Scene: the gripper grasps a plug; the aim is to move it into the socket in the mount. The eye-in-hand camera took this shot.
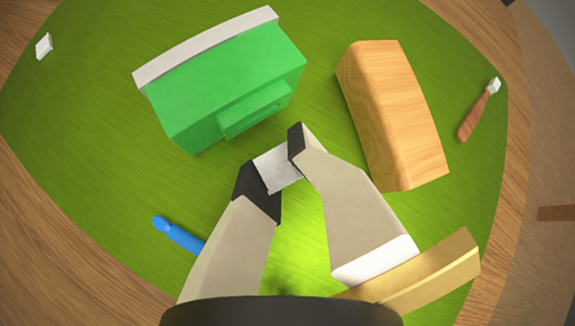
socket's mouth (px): [258, 116]
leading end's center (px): [274, 149]
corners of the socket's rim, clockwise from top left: [237, 126], [280, 102], [278, 106], [237, 130]
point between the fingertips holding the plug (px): [284, 161]
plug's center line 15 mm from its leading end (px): [288, 175]
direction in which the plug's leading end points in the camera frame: [-0.48, -0.87, 0.13]

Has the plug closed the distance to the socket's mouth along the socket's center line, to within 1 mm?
no
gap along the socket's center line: 17.7 mm
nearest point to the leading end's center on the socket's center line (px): [278, 145]
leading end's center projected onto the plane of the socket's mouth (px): [255, 120]

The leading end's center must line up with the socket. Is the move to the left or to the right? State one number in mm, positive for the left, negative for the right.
-2.5

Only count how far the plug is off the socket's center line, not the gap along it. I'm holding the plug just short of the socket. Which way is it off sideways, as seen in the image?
Left.

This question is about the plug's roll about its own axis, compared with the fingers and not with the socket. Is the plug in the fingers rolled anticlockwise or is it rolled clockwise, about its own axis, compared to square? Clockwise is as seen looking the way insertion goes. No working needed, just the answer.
clockwise

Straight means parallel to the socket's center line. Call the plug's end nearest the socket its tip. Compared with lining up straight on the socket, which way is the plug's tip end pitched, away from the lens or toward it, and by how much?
Away from the lens, 4°

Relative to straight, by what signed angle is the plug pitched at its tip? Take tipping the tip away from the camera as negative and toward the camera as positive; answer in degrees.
-4°

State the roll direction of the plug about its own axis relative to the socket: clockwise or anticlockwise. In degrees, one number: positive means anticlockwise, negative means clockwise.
12

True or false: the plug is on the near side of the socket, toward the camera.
False

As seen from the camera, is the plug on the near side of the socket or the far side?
far

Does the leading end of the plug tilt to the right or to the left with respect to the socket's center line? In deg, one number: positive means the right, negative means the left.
4
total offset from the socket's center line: 4.1 mm
